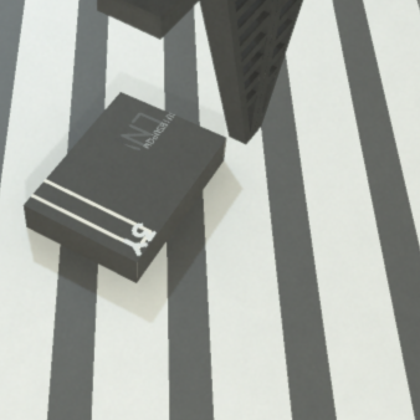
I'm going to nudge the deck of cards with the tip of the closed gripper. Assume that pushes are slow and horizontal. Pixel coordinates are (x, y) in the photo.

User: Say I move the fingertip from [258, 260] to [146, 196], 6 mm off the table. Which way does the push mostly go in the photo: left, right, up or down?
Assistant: left

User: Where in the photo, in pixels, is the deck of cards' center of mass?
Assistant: [128, 181]

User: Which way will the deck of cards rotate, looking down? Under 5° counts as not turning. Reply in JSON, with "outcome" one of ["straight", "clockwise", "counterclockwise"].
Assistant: {"outcome": "straight"}
